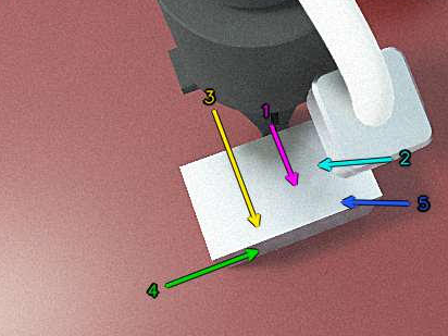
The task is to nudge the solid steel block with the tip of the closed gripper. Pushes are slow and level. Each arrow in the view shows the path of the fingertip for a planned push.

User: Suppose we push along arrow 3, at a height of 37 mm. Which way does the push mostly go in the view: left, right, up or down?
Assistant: down

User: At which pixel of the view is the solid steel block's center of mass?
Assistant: (281, 192)

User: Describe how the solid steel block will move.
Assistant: It slides, and turns counterclockwise by about 40° (seen from above).
